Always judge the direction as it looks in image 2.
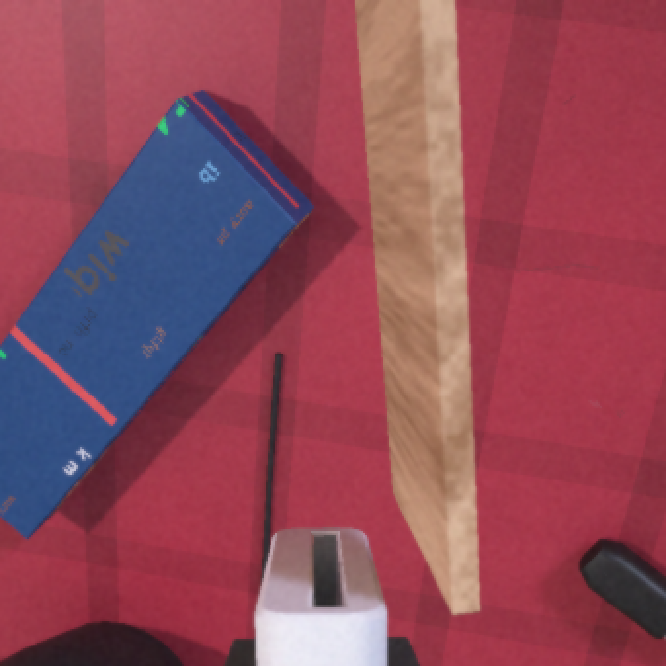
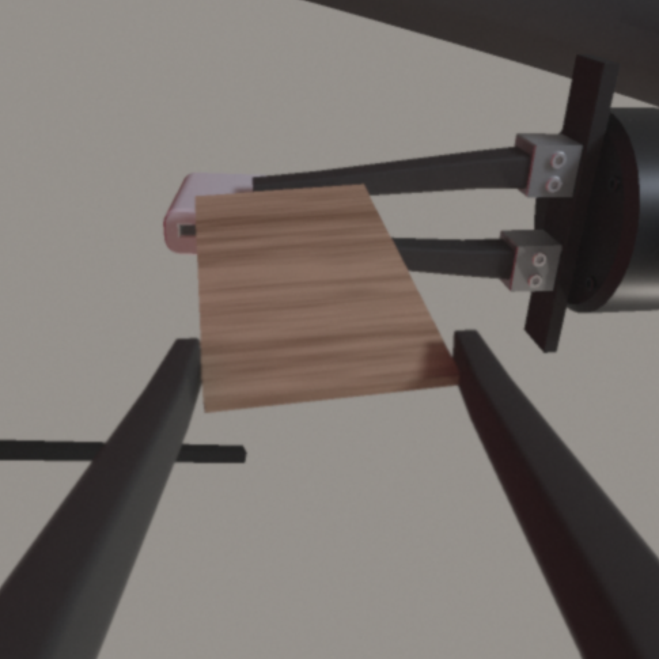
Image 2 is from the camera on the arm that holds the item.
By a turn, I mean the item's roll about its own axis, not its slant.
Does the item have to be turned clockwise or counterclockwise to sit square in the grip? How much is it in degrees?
counterclockwise, 1 degree
